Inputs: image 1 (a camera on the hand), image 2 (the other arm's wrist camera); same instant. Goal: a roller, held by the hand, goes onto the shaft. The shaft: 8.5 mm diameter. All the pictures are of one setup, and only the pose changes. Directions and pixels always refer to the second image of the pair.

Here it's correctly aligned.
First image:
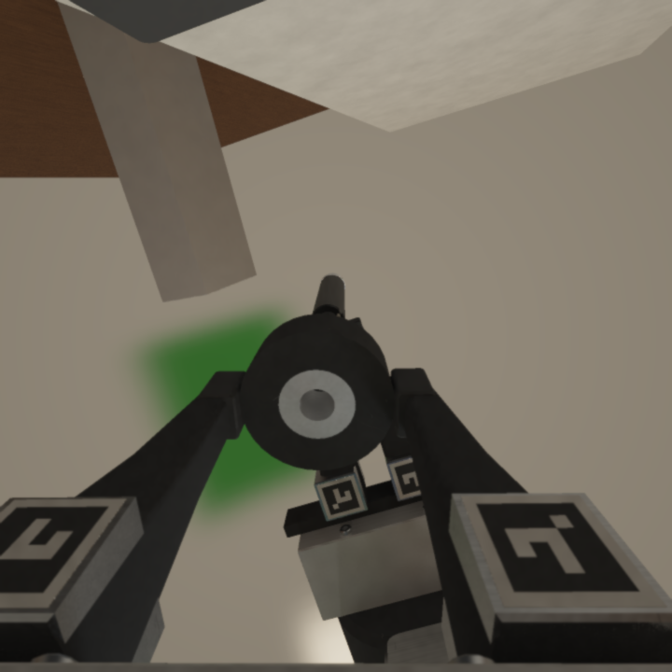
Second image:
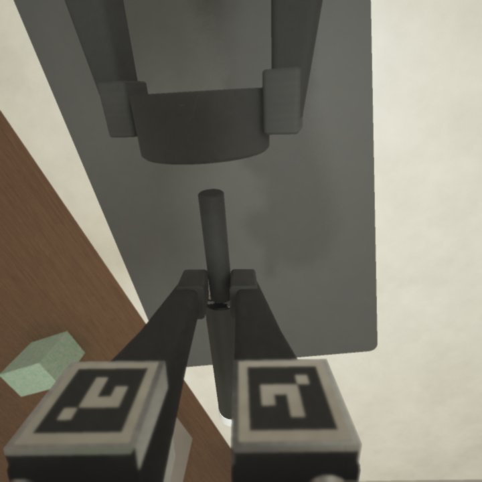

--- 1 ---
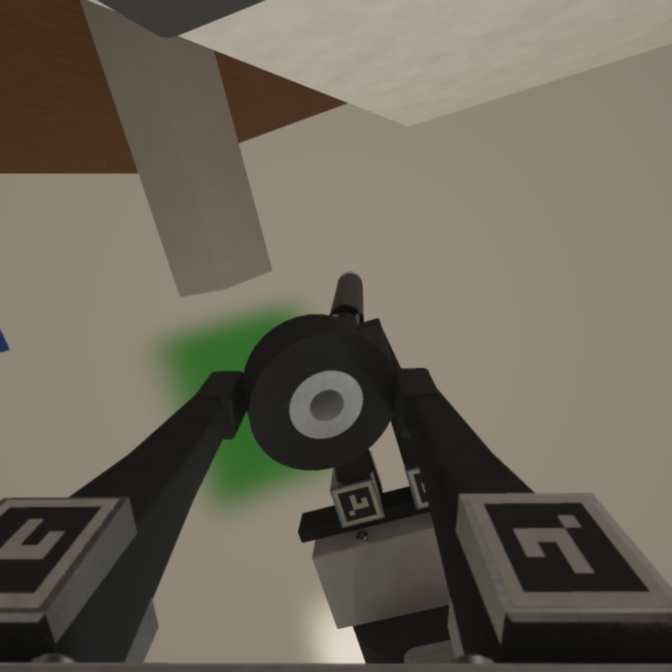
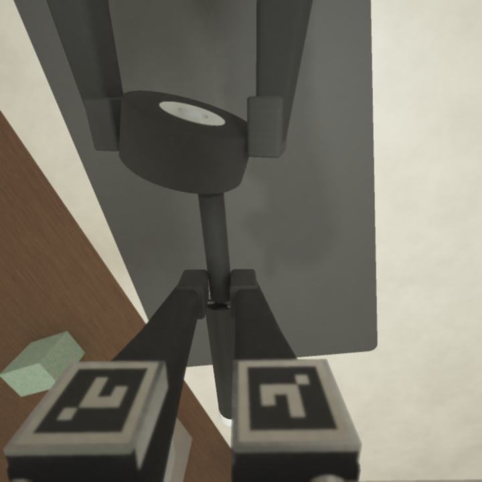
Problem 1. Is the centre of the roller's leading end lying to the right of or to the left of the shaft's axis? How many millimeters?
left, 7.5 mm
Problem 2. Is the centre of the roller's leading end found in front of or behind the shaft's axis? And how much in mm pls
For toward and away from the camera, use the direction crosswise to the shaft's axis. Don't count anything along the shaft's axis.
behind, 3.1 mm
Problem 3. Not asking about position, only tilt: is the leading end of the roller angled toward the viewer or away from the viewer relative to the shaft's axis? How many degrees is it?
away, 11°
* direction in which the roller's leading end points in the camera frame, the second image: [-0.28, 0.79, 0.54]
